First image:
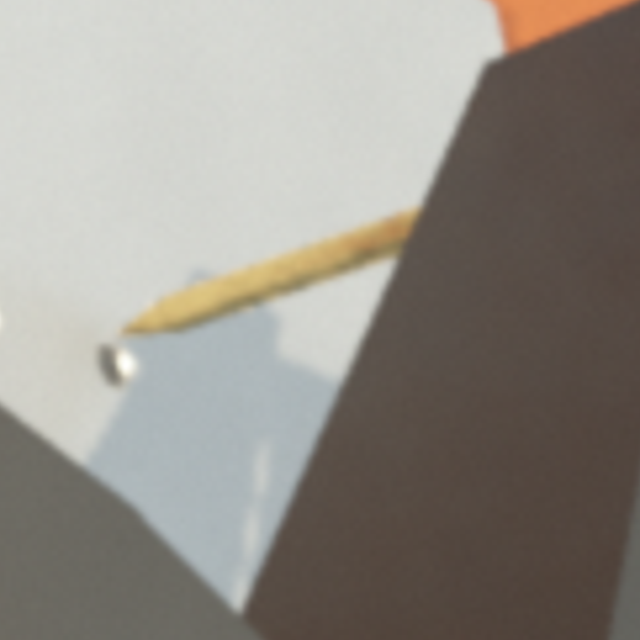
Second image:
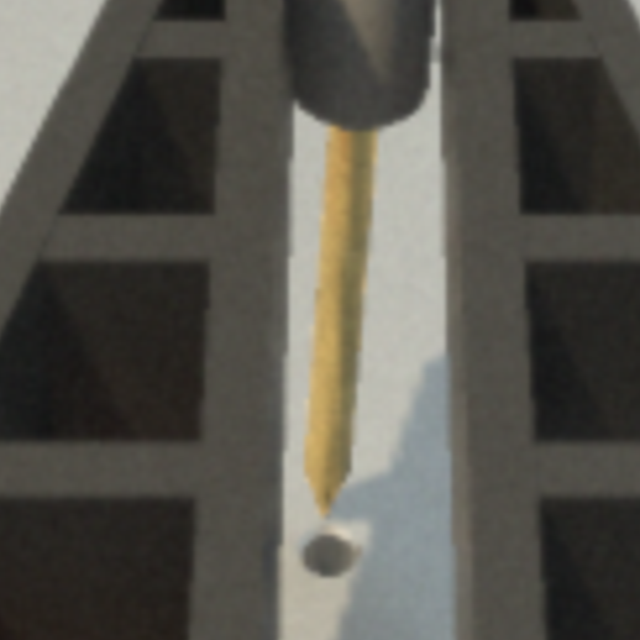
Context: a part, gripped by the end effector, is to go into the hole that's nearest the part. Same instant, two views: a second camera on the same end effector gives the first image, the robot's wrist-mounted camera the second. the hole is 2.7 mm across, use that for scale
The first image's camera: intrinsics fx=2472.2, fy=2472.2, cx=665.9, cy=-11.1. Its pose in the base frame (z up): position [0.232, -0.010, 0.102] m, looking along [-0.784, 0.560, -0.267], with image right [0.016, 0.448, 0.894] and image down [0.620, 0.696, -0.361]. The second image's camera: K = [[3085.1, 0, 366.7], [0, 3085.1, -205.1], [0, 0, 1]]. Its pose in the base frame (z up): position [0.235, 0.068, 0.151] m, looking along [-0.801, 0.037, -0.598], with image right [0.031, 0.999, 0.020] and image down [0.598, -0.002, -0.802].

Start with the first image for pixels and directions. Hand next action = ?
Shift the part 1.6 mm down in the image and 1.7 mm towards the camera. Then guide it straight in.
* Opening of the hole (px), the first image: x=114, y=364
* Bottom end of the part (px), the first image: x=120, y=332
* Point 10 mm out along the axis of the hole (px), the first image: x=259, y=308
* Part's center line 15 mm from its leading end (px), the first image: x=343, y=254
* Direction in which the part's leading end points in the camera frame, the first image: [-0.91, 0.34, 0.24]
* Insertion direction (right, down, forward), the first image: [-0.89, 0.36, 0.27]
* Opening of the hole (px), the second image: x=328, y=551
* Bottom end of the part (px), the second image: x=323, y=514
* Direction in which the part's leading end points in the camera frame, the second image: [-0.06, 0.80, 0.59]
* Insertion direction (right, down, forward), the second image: [-0.02, 0.80, 0.60]
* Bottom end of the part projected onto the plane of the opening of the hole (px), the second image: x=323, y=516
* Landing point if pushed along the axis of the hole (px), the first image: x=118, y=333
